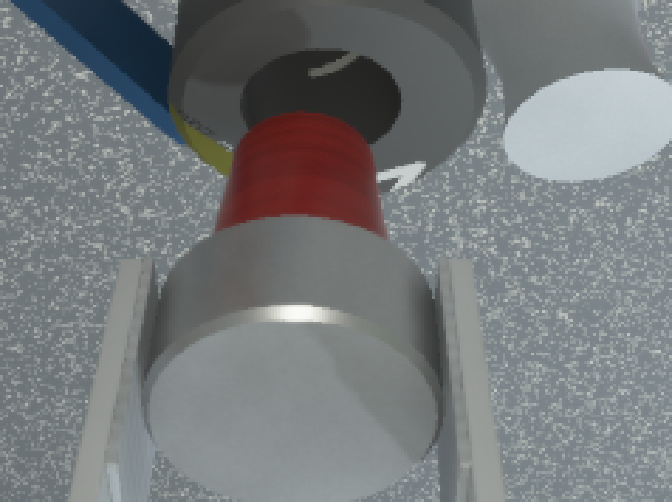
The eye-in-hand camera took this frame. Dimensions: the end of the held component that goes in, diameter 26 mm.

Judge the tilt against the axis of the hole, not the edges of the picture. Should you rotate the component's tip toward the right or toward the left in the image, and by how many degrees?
Toward the left, 2°

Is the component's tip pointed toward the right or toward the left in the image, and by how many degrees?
Toward the right, 2°

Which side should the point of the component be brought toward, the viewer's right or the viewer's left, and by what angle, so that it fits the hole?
The viewer's left, 2°

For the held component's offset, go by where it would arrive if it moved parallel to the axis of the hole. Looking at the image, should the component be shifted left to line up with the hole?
No

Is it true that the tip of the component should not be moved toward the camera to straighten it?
No

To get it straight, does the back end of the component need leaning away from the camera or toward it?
Away from the camera
